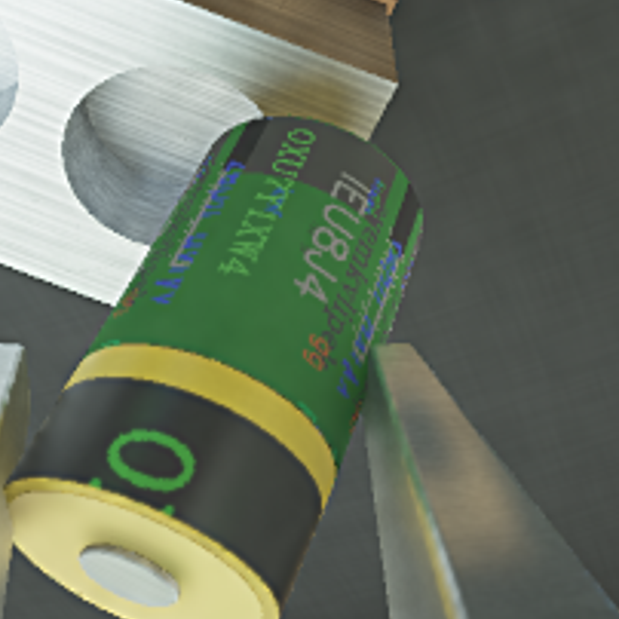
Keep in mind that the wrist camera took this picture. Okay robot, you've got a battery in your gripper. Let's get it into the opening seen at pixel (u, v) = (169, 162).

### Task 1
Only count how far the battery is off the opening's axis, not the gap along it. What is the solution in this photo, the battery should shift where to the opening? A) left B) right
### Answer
A

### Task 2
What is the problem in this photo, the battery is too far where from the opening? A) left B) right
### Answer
B

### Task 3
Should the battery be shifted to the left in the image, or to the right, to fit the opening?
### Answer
It should be shifted to the left.

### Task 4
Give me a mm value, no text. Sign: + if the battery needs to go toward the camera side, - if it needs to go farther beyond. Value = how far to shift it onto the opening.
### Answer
-3

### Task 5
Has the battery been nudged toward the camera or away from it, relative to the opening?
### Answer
Toward it

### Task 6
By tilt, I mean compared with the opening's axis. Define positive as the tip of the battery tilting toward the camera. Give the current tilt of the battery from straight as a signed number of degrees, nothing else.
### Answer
11

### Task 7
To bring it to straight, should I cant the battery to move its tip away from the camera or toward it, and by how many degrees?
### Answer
Tip away from the camera, 11°

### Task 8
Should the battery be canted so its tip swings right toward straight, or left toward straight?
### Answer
Left

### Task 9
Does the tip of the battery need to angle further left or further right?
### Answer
Further left

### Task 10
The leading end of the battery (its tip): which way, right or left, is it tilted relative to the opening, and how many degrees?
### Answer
Right, 16°
